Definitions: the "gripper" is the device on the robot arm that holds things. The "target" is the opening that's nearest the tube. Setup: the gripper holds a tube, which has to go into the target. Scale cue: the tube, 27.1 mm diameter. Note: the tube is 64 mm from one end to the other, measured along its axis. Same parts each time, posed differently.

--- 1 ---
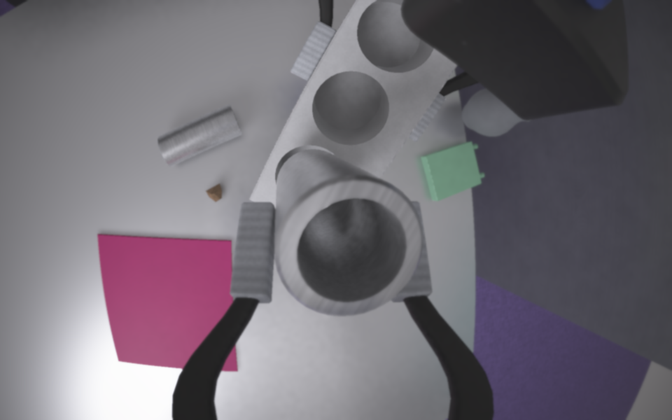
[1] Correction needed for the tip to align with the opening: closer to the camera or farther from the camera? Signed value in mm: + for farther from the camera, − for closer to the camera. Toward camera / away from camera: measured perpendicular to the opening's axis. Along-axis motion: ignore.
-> 3.8
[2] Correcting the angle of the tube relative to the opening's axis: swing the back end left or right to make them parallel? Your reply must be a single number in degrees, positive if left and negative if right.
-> 6.9
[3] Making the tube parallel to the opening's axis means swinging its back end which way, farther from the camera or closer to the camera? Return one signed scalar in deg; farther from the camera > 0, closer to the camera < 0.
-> 17.6
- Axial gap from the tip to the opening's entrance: 13.5 mm

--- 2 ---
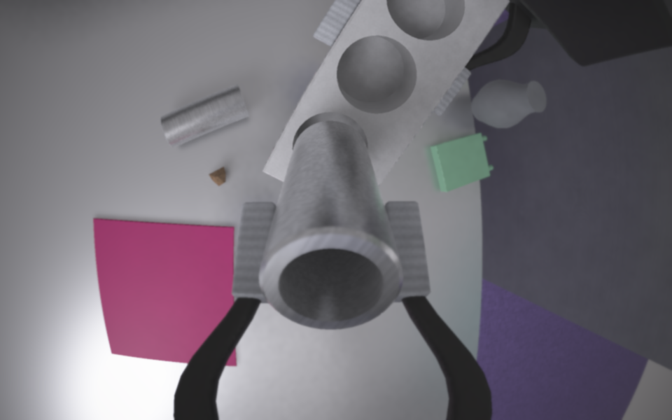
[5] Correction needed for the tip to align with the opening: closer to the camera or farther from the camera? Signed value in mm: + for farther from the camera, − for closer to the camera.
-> 0.0
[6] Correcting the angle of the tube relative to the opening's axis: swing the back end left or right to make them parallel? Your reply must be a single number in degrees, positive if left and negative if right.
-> 0.0
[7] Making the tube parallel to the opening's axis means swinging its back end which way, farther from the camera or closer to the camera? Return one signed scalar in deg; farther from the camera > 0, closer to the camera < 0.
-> 0.0
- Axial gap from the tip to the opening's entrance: 8.4 mm

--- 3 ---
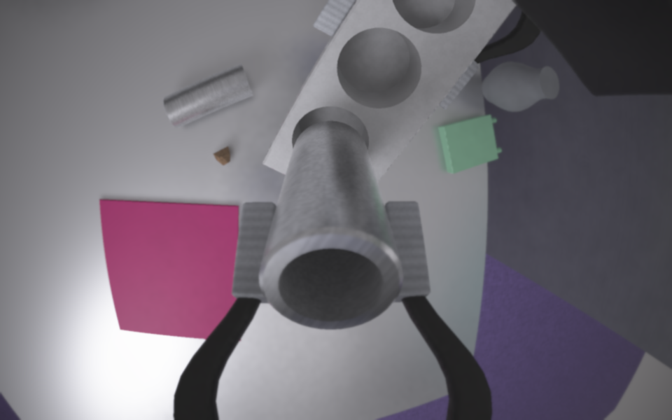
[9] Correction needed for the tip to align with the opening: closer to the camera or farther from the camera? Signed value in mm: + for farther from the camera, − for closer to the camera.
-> -2.1
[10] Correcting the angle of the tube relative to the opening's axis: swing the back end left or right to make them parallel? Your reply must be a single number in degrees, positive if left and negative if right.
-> 1.6
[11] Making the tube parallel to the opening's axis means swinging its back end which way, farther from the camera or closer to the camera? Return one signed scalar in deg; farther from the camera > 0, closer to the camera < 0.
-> 6.3
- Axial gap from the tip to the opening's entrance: 7.4 mm

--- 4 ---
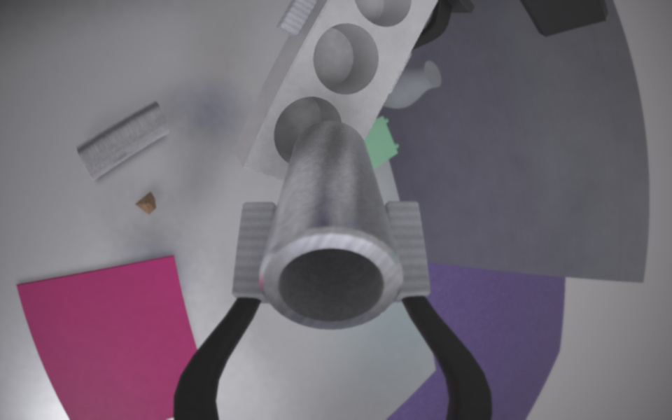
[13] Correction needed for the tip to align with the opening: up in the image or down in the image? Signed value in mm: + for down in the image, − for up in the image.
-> -5.4
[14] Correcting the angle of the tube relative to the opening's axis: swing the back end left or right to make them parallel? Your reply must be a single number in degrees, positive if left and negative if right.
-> -25.5
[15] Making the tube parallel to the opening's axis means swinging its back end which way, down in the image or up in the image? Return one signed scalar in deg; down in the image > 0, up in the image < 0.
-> -2.1
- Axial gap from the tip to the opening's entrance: 15.4 mm

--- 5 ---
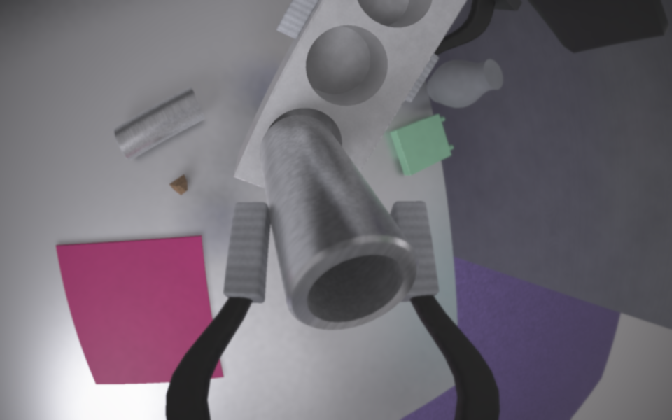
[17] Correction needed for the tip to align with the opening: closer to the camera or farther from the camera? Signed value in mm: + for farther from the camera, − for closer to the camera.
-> 0.5
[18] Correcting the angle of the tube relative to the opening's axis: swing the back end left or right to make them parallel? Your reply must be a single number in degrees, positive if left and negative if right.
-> 4.0
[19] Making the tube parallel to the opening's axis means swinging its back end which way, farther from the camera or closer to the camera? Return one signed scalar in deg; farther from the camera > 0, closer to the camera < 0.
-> -3.6
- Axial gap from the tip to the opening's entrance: 4.6 mm
